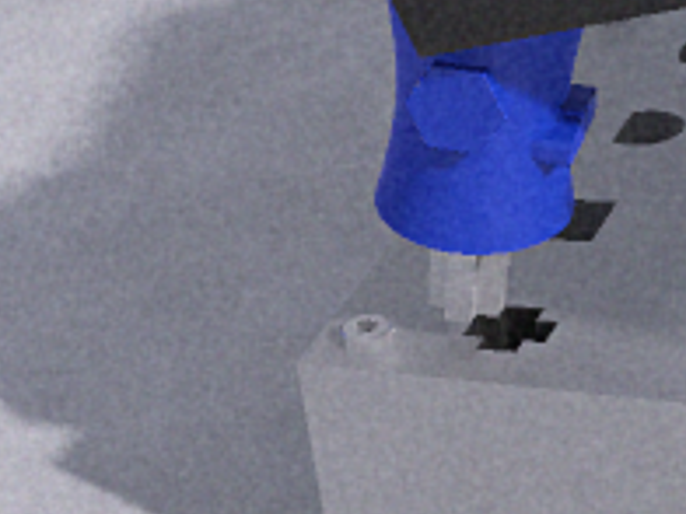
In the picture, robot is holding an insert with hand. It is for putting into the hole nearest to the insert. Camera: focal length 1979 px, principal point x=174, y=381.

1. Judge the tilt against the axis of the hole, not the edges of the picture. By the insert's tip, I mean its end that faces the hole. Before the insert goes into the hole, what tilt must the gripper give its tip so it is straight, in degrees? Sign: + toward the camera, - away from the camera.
+4°
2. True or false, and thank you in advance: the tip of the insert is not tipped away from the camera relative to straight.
False
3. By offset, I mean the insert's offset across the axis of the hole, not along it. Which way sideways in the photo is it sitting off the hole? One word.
left
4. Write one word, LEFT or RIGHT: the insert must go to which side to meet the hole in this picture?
RIGHT
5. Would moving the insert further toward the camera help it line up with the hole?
Yes
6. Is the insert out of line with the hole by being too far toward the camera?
No
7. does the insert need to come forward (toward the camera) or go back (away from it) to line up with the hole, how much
forward, 1.7 mm
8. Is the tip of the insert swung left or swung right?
It's swung left.
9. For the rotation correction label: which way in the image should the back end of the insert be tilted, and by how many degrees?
Left, 10°
